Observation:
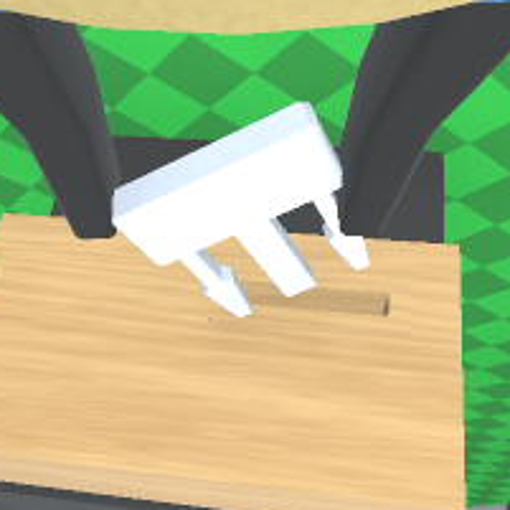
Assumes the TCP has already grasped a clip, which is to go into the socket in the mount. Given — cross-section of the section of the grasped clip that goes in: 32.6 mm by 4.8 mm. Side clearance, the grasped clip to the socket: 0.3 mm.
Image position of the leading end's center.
(299, 282)
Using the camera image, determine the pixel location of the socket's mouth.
(308, 297)
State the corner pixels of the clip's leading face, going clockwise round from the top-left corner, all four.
(233, 299), (363, 245), (370, 264), (238, 318)
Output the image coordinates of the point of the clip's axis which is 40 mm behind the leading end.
(218, 178)
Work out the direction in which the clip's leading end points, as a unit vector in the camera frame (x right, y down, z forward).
[0.43, 0.45, 0.78]
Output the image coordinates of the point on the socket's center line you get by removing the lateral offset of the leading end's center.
(309, 287)
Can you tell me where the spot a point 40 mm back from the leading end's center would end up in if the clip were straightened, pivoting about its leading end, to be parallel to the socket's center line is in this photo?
(301, 168)
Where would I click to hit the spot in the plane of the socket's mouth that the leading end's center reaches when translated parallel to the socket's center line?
(299, 293)
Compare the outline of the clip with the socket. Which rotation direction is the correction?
Clockwise
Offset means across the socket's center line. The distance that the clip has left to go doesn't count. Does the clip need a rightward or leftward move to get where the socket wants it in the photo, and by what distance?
Rightward, 2 mm
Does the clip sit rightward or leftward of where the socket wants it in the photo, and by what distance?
Leftward, 2 mm
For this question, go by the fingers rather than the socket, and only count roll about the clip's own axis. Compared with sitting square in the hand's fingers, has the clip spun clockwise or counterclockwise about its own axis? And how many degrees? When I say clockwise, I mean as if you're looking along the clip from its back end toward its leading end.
Counterclockwise, 12°
